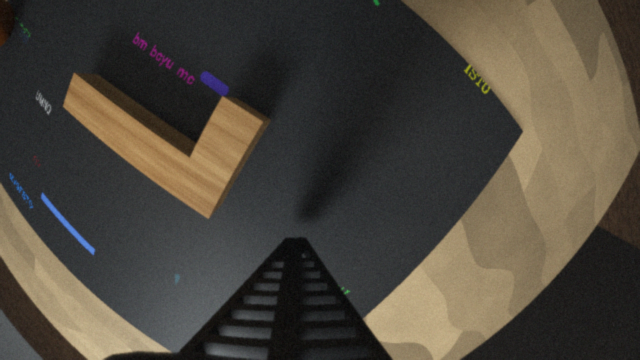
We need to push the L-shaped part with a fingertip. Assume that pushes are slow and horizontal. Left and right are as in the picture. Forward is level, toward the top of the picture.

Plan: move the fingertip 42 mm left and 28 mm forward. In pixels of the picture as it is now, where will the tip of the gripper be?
(207, 187)

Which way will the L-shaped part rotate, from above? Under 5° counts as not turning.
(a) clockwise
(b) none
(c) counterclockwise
b
